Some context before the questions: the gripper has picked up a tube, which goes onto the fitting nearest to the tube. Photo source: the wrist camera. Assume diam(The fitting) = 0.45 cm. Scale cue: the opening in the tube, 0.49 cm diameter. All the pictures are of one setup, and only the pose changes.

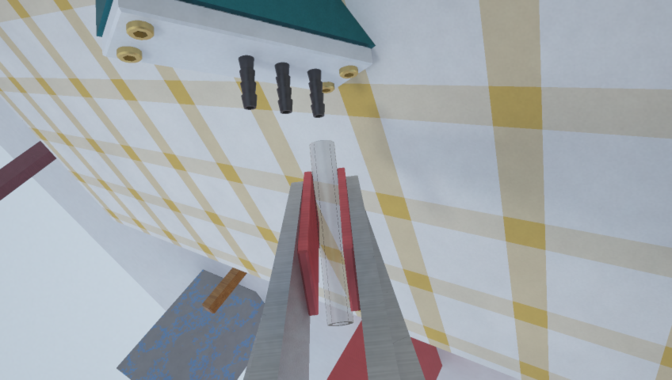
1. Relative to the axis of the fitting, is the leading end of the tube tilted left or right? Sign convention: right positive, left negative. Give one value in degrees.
0.0
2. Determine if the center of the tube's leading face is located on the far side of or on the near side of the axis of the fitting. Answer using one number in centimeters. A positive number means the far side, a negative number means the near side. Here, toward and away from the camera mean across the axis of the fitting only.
0.00
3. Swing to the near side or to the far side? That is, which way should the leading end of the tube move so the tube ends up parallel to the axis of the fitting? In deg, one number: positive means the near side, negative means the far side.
0.0
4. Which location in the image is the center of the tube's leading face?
(321, 143)
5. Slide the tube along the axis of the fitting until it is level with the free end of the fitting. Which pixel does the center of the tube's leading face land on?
(318, 116)
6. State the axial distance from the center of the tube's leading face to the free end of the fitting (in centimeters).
0.87 cm

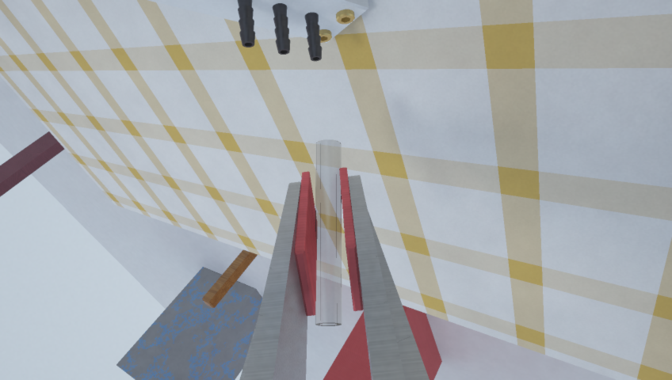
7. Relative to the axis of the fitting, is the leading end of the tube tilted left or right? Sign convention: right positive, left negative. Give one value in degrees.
5.9
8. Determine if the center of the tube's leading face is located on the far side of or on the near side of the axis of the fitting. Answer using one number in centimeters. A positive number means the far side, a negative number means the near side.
0.05
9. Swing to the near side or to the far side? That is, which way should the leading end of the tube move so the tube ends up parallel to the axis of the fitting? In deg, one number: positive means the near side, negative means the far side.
0.5
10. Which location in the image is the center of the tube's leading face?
(328, 142)
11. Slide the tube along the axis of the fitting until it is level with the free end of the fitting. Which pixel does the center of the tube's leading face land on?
(319, 59)
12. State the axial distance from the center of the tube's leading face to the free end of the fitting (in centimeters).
2.73 cm
